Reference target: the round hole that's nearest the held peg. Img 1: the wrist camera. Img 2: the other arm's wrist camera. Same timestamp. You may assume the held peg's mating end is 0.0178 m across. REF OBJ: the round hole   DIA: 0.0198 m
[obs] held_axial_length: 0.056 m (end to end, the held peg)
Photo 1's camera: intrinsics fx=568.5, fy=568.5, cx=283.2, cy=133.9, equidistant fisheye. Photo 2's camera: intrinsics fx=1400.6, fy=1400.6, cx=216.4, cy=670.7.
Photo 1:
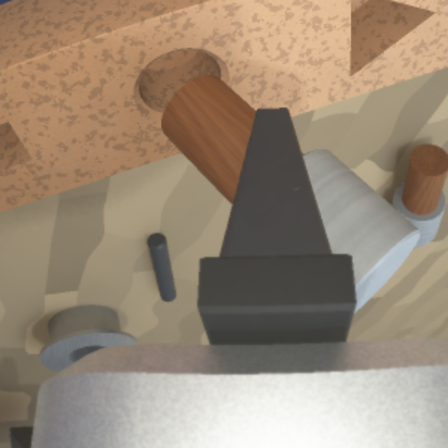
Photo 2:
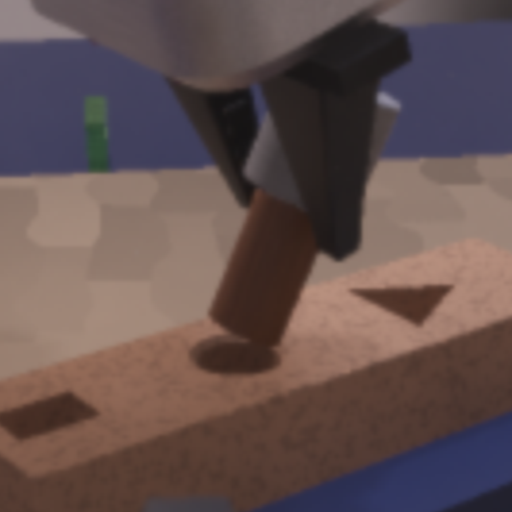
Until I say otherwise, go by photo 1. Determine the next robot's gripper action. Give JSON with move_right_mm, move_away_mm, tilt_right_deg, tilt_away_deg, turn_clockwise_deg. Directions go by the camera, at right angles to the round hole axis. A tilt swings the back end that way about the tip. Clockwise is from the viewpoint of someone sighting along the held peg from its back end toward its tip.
{"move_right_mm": -1.0, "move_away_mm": -0.9, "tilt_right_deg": -22, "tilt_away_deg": -8, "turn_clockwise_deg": 0}
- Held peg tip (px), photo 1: [193, 107]
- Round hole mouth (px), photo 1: [182, 87]
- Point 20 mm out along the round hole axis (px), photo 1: [203, 150]
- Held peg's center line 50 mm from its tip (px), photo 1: [355, 262]
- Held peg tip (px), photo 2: [244, 327]
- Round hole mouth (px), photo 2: [238, 353]
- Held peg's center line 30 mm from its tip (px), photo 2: [296, 200]
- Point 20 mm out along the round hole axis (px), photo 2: [237, 268]
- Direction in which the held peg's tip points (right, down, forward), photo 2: [-0.37, 0.80, 0.47]
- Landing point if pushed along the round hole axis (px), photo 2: [244, 353]
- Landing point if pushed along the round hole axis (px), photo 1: [187, 89]
